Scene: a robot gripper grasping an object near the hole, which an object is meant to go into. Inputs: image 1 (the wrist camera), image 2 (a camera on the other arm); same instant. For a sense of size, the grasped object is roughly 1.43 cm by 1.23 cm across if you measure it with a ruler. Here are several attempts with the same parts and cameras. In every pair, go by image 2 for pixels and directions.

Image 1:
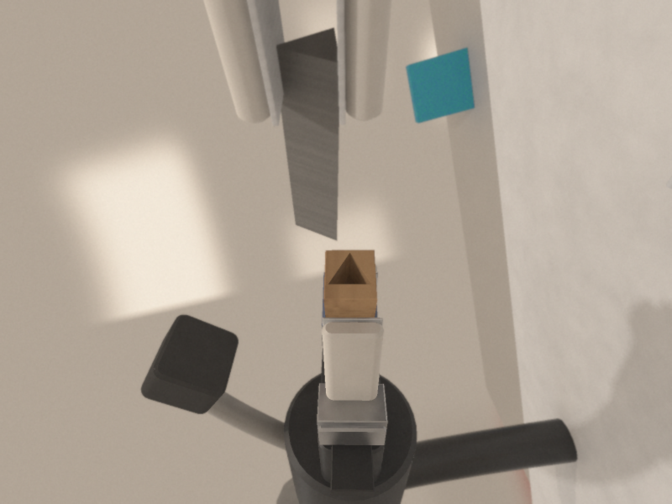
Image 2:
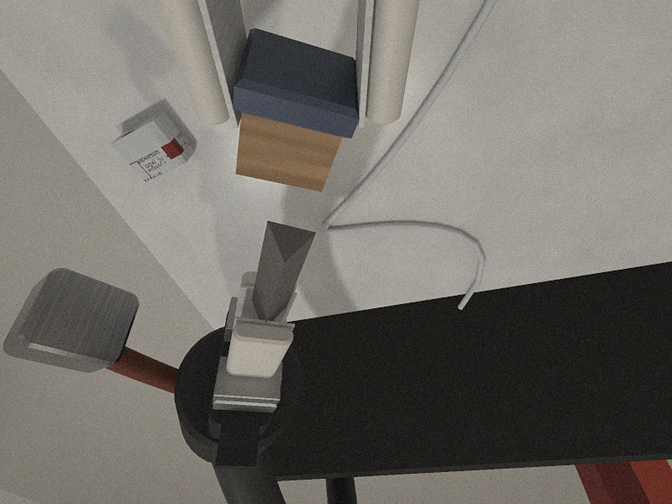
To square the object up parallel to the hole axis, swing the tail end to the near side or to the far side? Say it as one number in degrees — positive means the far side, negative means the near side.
-2
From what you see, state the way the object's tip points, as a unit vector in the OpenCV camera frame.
[0.27, -0.52, -0.81]
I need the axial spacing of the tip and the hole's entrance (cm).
1.98 cm

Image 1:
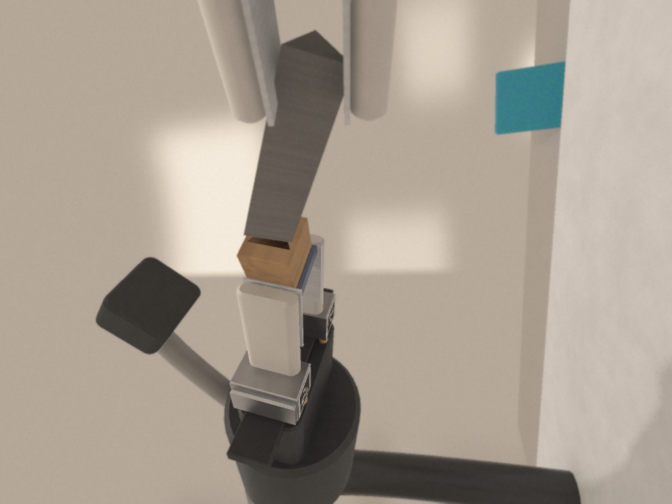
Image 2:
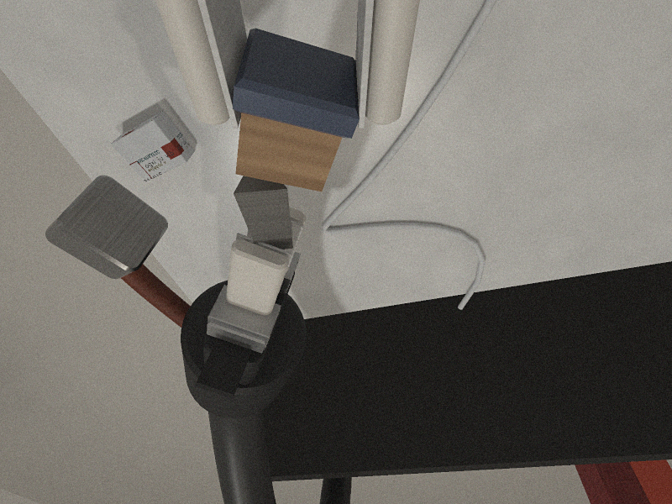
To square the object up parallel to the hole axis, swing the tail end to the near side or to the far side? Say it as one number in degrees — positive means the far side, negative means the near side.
-18
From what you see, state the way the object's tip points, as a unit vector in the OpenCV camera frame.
[0.08, -0.29, -0.95]
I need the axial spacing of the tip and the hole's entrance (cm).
1.02 cm

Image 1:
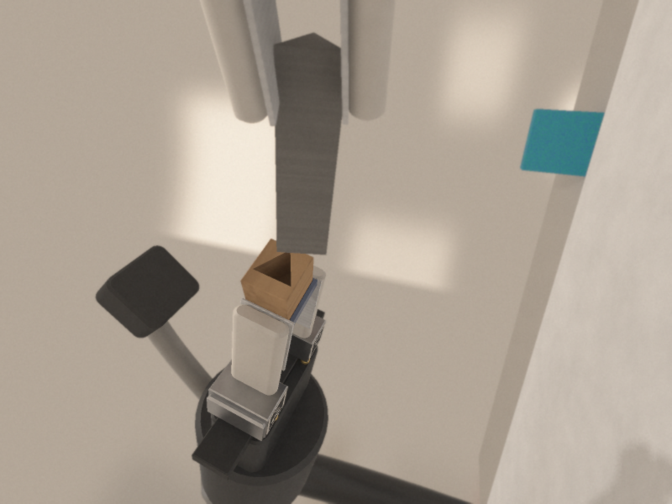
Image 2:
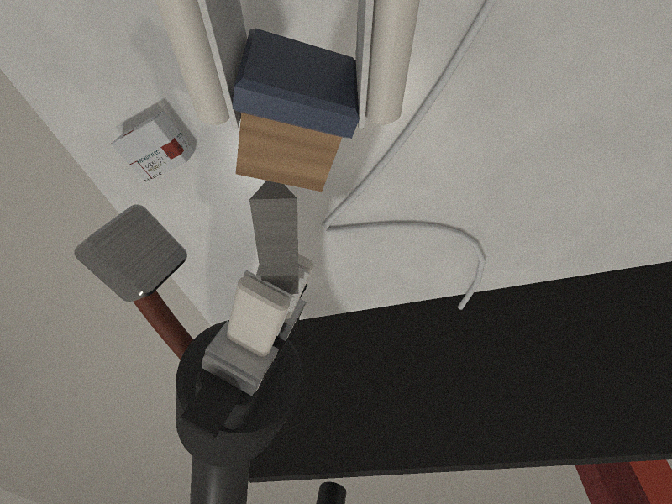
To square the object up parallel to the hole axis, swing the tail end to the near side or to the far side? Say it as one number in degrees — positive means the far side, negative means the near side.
4
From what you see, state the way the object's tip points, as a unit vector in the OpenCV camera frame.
[0.07, -0.63, -0.77]
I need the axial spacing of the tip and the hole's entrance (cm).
2.14 cm

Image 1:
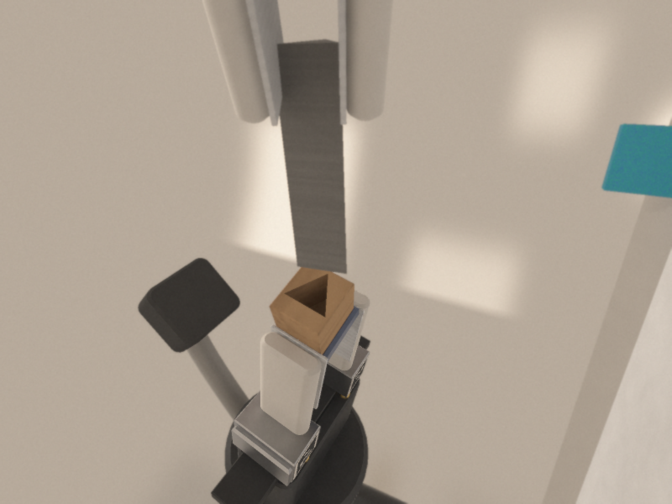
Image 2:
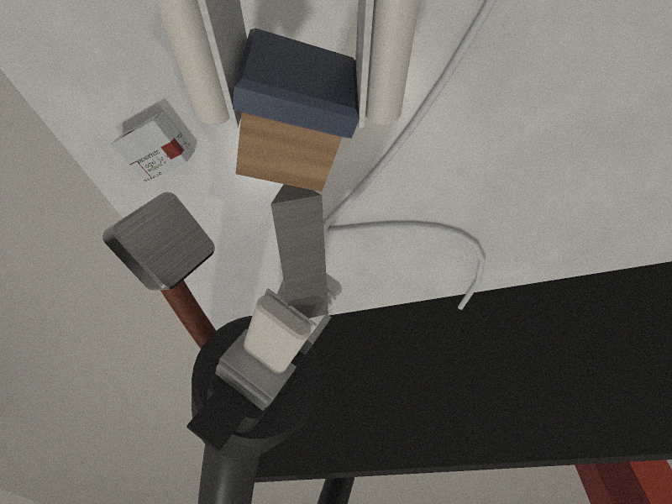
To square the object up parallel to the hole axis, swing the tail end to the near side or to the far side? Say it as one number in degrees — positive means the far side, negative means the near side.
11
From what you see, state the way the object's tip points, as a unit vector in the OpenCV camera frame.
[-0.02, -0.73, -0.68]
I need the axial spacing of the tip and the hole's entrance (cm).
1.29 cm
